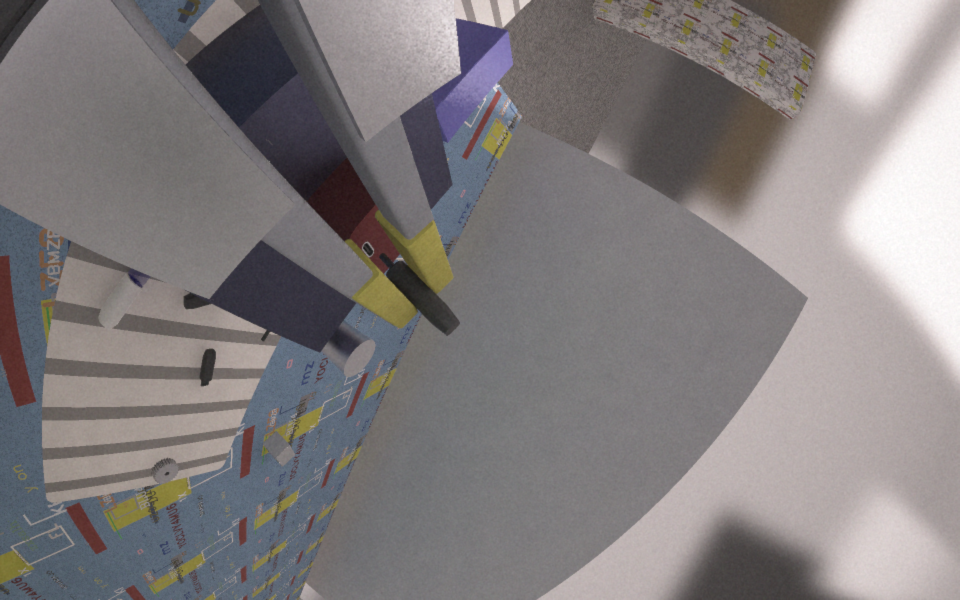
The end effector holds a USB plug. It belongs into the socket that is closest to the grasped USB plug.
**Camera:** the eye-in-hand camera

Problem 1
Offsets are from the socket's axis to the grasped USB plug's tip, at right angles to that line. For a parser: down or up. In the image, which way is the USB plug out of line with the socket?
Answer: up
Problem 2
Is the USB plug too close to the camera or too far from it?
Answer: Too close
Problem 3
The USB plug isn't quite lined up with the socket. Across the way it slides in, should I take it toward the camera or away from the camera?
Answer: away
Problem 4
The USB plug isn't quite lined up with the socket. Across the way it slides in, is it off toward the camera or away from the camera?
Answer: toward
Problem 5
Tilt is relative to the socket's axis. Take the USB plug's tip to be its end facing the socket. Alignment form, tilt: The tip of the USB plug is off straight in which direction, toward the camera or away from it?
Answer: The tip is off straight by 3.7° toward the camera.
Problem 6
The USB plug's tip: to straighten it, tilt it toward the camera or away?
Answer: Away, by 3.7°.
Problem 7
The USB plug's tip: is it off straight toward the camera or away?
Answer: Toward, by 3.7°.
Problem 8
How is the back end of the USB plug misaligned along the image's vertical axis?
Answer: Tilted down
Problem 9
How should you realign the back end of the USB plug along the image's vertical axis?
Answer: Tilt it up
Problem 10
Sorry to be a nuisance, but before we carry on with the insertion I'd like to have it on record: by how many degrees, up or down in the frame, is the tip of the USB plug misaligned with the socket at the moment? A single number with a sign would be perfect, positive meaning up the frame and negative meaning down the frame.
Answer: +11.1°
